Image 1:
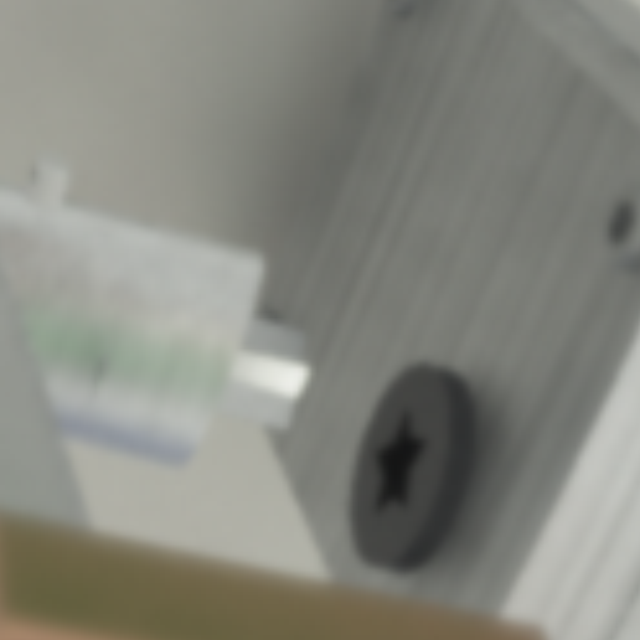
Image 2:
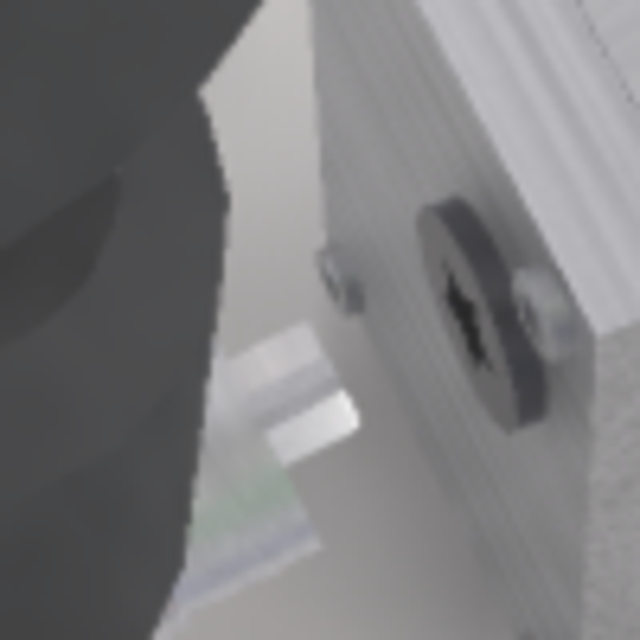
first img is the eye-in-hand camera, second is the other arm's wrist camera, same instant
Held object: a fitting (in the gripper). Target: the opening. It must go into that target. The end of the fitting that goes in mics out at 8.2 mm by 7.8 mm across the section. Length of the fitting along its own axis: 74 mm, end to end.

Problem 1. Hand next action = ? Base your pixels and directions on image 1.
Tilt the fitting's rear end 8.4 degrees towards the camera, pivoting on its leading end. Roll it 10.9 degrees counterclockwise, as seen from its rear end. Move the fitting 3.9 mm down in the image and 3.3 mm towards the camera. Then push it straight in.
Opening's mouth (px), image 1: [397, 464]
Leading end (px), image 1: [292, 385]
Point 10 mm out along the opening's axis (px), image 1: [285, 436]
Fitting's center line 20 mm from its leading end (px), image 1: [51, 319]
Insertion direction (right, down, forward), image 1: [0.96, 0.27, 0.12]
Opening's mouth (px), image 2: [466, 320]
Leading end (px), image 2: [332, 372]
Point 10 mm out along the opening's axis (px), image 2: [331, 372]
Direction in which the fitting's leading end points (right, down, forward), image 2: [0.89, -0.46, 0.06]
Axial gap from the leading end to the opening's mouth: 9.1 mm
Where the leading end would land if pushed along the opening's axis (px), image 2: [452, 325]
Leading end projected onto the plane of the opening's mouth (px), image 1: [394, 412]
